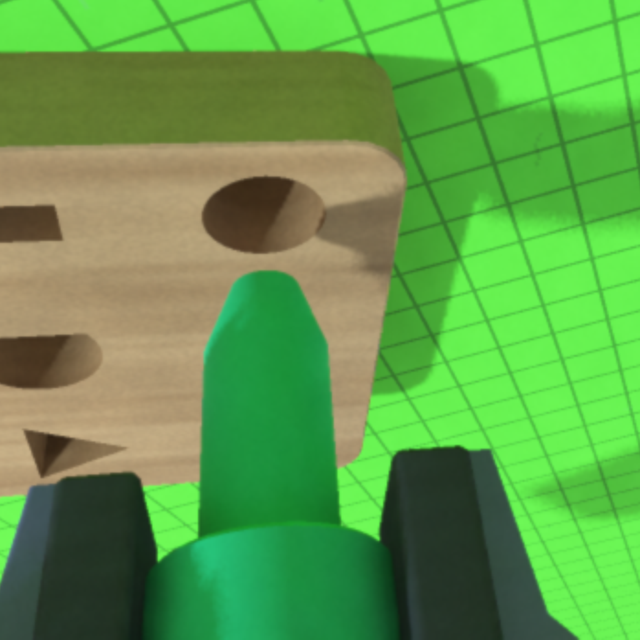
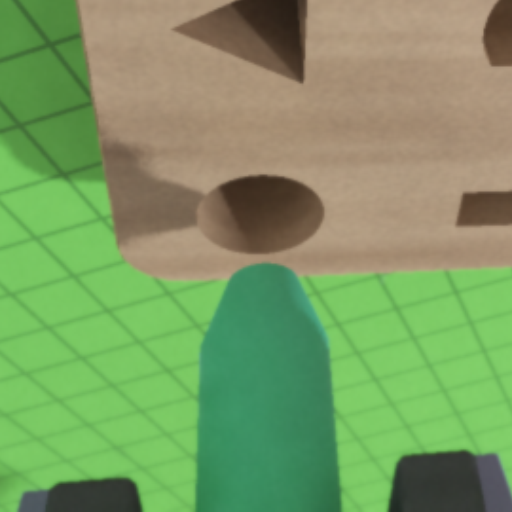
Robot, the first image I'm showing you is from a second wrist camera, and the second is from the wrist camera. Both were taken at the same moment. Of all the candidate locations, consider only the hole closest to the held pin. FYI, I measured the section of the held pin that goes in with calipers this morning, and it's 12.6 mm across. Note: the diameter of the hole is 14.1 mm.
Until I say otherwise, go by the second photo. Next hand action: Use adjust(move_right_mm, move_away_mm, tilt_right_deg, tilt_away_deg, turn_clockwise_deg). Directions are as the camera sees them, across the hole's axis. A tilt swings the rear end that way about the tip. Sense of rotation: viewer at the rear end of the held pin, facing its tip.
adjust(-0.1, 0.7, 0, 0, 0)
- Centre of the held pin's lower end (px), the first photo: [265, 289]
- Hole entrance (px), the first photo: [264, 216]
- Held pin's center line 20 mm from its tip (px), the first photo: [269, 473]
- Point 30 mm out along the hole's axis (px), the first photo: [270, 476]
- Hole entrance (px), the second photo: [260, 216]
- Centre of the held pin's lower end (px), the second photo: [263, 283]
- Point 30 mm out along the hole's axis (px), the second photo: [266, 483]
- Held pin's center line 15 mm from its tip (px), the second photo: [266, 420]
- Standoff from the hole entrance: 9.4 mm
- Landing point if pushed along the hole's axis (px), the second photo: [261, 212]
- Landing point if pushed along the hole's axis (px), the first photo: [263, 220]
